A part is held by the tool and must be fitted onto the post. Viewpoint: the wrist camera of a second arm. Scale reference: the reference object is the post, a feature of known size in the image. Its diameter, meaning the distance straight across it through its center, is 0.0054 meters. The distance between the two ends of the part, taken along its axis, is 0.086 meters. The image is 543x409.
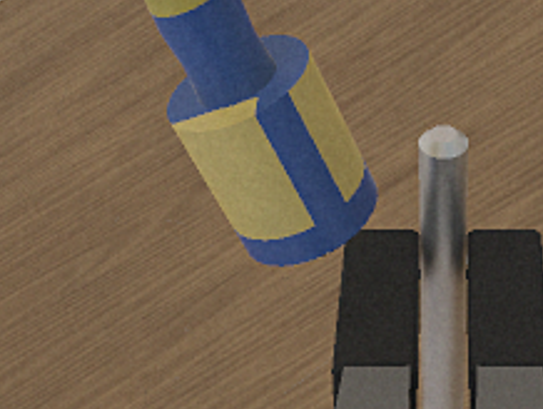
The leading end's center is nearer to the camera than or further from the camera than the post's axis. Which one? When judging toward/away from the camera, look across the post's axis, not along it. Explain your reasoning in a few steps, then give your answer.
Leading end at [312, 218], post at [443, 133]
Gap along the axis ≈ 2.5 mm
Pushed straight on, it lands at [313, 237]
Its miss has a component of 98.8 px nearer to the camera
Scale that way ≈ 6.33 px/mm
Offset = 98.8 / 6.33 = 15.6 mm
Answer: Nearer

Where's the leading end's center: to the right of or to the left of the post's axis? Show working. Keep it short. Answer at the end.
Leading end at [312, 218], post at [443, 133]
Gap along the axis ≈ 2.5 mm
Pushed straight on, it lands at [313, 237]
Its miss has a component of 133.4 px to the left
Scale that way ≈ 9.77 px/mm
Offset = 133.4 / 9.77 = 13.7 mm
Answer: Left

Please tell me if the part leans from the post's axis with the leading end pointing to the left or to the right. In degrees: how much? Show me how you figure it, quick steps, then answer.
Leading end at [312, 218]
20 mm back along its center line: [220, 51]
If it were straight, that would be at [298, 46]
The difference has a component of 79.5 px to the left
At about 11.42 px/mm, that's 79.5 / 11.42 = 7.0 mm
Its rear end leans asin(7.0 / 20) = 20° that way, so its leading end points to the right
Answer: Right, 20°

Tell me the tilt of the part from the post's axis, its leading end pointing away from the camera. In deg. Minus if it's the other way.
-5

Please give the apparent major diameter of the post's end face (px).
28 px

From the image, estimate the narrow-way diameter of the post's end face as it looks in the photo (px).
17 px

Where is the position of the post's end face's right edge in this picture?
[457, 133]

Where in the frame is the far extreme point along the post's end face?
[442, 125]

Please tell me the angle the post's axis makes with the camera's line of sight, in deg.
52°

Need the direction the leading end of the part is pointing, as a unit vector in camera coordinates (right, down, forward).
[0.35, 0.72, 0.61]
